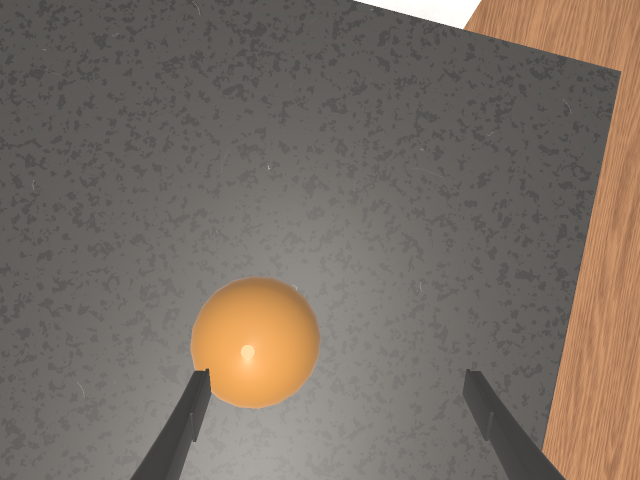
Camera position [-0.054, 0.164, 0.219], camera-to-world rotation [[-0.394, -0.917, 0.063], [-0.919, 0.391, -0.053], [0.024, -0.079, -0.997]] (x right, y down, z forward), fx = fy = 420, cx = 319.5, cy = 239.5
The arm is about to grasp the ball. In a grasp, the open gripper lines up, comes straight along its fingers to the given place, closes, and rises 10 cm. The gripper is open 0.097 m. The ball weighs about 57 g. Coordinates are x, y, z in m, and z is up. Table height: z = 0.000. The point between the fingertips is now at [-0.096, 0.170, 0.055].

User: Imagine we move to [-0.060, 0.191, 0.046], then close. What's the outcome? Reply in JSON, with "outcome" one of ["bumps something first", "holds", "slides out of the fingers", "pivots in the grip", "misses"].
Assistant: {"outcome": "slides out of the fingers"}

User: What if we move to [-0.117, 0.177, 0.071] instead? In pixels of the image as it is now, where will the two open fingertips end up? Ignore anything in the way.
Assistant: [205, 461] and [489, 460]

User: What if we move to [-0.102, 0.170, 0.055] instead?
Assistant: [216, 397] and [471, 396]
